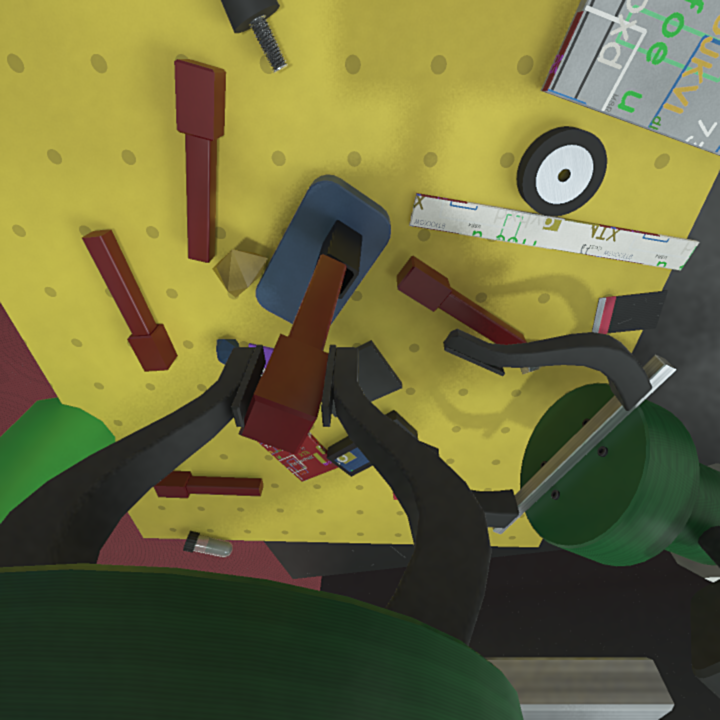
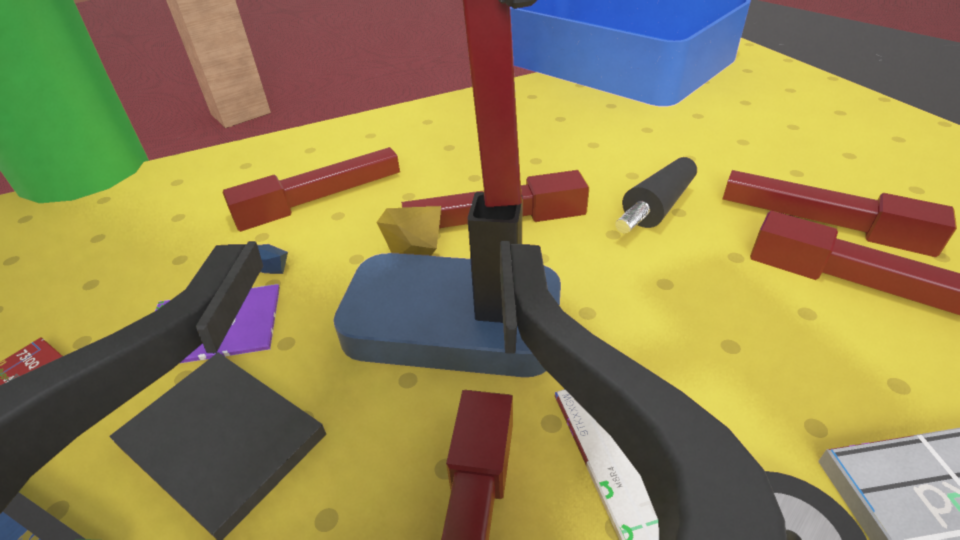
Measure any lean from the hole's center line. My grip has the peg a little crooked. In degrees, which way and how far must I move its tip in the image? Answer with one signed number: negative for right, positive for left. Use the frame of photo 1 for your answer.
2°
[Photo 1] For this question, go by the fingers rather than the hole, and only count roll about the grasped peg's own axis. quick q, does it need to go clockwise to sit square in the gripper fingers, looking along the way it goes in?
no
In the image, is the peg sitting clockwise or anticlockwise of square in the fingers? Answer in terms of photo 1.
clockwise
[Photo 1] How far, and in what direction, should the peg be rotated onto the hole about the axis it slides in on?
8 degrees clockwise
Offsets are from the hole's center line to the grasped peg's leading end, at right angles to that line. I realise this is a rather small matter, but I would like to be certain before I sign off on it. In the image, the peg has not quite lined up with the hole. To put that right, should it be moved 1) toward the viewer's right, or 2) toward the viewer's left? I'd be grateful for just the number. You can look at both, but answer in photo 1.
1
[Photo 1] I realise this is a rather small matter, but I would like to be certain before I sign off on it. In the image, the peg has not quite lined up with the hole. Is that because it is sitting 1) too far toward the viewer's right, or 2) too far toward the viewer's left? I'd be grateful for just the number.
2
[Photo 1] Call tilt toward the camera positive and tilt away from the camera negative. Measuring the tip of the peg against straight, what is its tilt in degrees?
+3°
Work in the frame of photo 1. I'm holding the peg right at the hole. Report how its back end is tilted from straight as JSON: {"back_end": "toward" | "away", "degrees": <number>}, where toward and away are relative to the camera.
{"back_end": "away", "degrees": 3}
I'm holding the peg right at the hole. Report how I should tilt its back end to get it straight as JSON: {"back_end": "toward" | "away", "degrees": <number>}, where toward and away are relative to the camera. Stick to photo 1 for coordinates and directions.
{"back_end": "toward", "degrees": 3}
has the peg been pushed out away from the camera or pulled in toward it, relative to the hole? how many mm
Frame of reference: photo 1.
pulled in toward the camera, 3.3 mm
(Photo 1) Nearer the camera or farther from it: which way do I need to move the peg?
Farther from it.
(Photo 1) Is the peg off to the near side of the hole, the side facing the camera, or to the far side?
near
